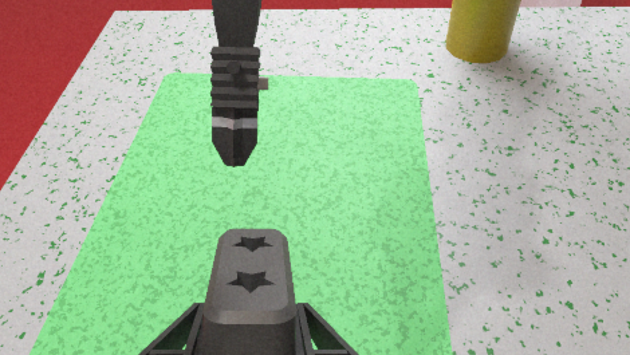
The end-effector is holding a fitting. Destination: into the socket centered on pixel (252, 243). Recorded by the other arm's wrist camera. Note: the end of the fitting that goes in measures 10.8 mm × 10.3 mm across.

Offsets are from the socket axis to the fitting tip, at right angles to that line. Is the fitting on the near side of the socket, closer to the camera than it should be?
Yes

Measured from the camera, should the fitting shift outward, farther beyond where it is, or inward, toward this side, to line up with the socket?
Outward

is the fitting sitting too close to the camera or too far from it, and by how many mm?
too close to the camera, 8.9 mm

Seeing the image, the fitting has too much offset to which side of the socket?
The left
